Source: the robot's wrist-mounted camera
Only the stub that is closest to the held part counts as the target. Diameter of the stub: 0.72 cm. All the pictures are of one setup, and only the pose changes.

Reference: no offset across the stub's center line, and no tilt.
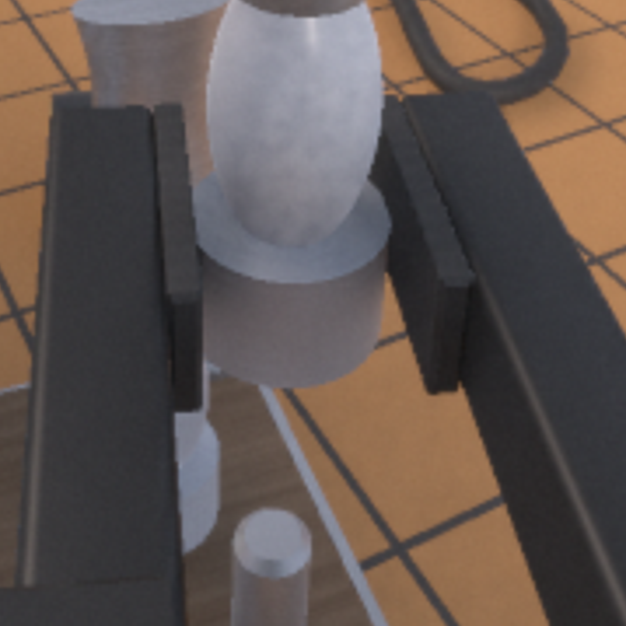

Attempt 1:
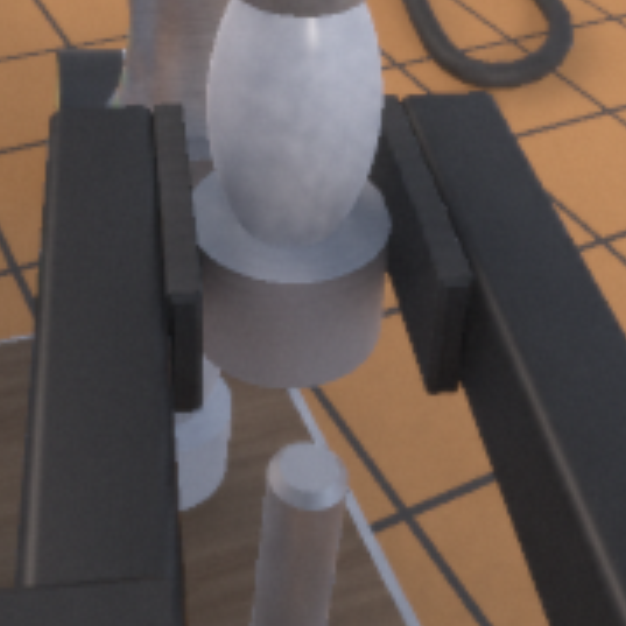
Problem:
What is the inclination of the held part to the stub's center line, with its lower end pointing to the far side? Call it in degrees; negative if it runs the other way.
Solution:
0.8
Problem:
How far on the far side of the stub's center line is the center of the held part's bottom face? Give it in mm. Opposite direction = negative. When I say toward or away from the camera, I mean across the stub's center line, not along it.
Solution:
-0.6
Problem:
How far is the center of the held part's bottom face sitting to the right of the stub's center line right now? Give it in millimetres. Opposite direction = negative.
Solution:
-3.7
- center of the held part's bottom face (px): (283, 316)
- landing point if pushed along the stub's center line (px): (266, 466)

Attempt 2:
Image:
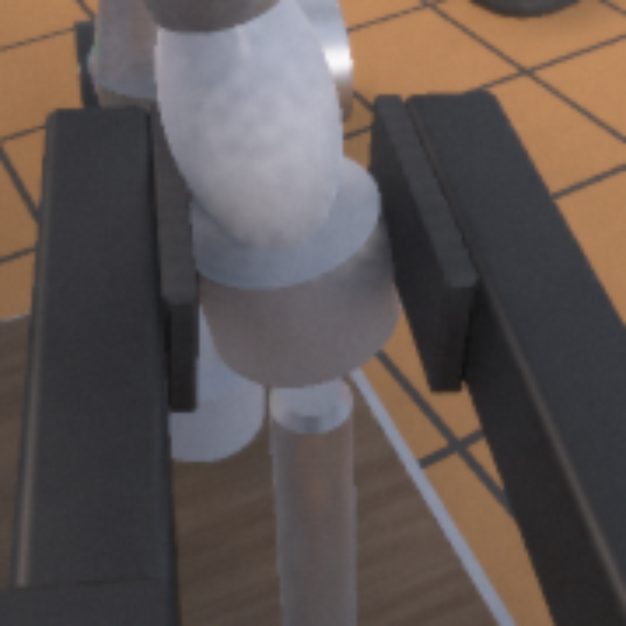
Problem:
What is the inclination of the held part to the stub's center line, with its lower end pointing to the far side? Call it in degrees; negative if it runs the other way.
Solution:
1.5
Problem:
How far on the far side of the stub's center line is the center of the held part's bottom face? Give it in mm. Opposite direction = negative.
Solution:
0.0
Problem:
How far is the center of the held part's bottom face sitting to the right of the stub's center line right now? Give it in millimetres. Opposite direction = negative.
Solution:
-0.1
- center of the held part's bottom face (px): (305, 312)
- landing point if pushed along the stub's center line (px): (308, 391)

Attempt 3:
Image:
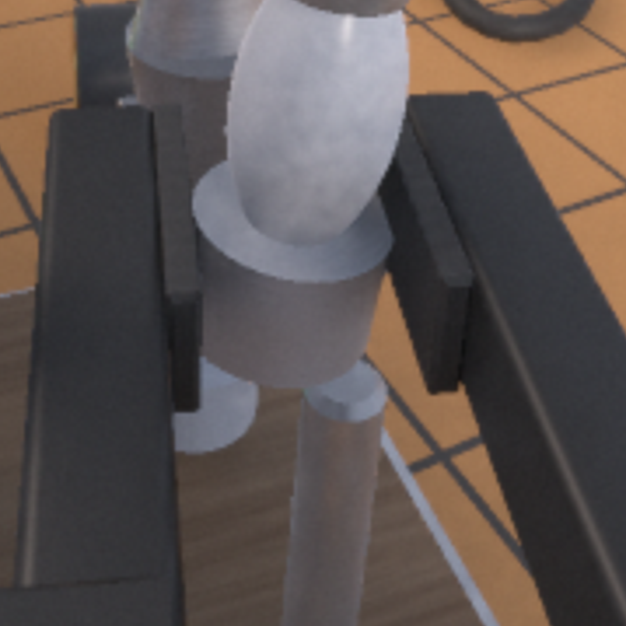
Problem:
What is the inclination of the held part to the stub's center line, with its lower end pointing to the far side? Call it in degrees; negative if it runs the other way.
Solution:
-1.5
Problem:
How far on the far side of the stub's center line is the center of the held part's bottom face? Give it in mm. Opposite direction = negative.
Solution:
-1.2
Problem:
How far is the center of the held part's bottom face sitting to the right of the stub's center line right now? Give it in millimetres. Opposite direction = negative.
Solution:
-6.6
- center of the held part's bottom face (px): (272, 316)
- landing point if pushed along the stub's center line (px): (267, 380)

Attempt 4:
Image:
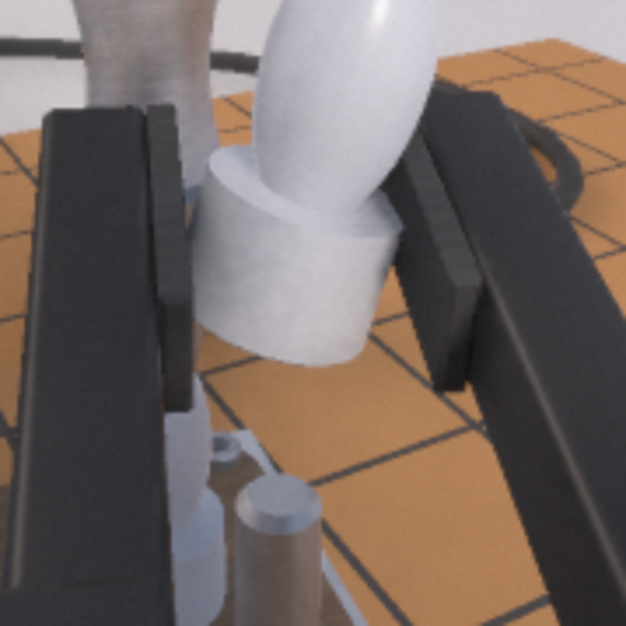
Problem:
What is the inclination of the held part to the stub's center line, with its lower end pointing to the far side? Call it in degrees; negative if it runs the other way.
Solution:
-3.8
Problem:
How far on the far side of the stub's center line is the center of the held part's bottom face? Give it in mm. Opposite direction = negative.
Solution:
-0.9
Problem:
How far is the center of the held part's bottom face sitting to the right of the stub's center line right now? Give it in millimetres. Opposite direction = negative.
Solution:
-1.0
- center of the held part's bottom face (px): (267, 310)
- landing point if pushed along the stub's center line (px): (267, 500)

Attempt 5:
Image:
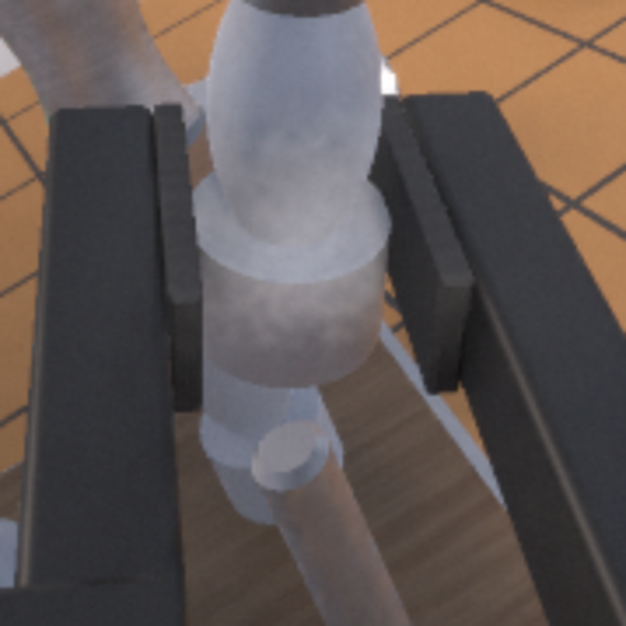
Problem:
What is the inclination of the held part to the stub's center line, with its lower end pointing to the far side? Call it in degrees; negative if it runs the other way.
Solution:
7.5
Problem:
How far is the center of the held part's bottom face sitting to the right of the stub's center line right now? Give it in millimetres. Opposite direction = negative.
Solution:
4.3
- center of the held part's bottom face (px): (283, 316)
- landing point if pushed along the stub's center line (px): (334, 431)

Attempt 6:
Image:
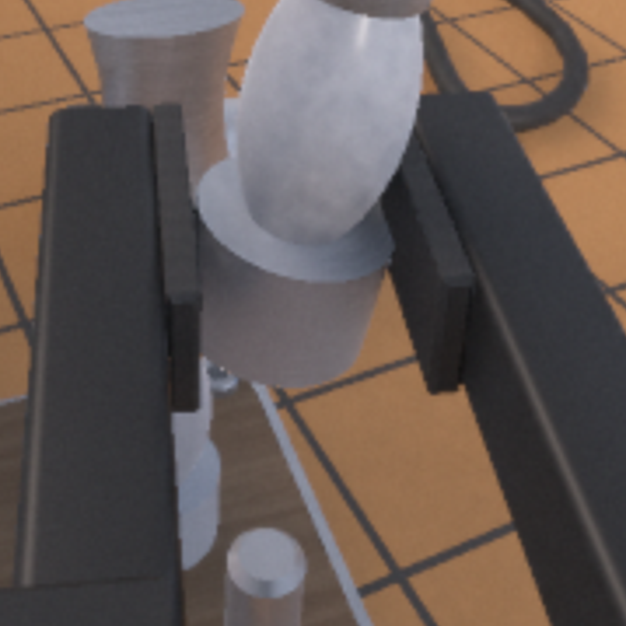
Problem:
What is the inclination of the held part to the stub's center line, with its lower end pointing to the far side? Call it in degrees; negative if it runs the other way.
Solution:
-1.3
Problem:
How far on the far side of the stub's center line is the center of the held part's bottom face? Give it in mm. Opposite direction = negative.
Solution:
0.4
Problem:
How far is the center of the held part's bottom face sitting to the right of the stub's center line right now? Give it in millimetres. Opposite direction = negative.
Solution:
-1.3
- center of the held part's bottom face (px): (267, 315)
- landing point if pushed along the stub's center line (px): (253, 549)

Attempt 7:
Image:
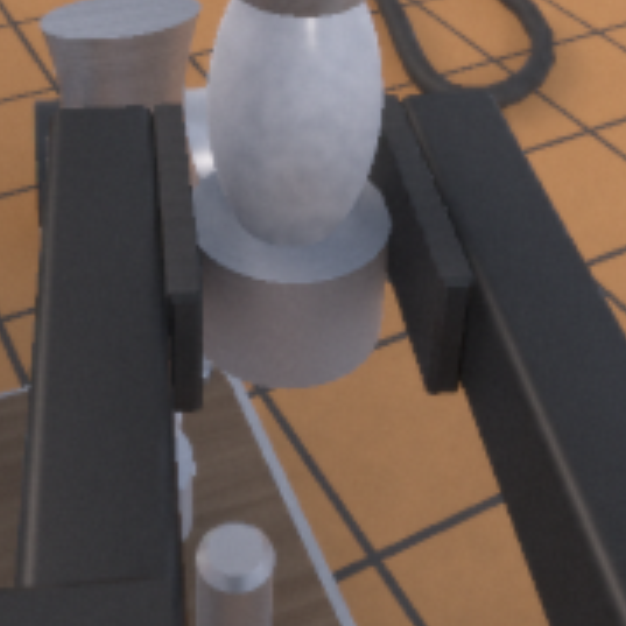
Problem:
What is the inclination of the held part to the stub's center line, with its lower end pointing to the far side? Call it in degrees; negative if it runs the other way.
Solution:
0.0
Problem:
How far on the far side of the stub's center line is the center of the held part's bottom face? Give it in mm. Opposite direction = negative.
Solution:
0.5
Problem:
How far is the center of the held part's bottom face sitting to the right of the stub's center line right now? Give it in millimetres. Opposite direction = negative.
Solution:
3.4
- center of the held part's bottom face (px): (283, 316)
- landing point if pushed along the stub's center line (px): (272, 546)
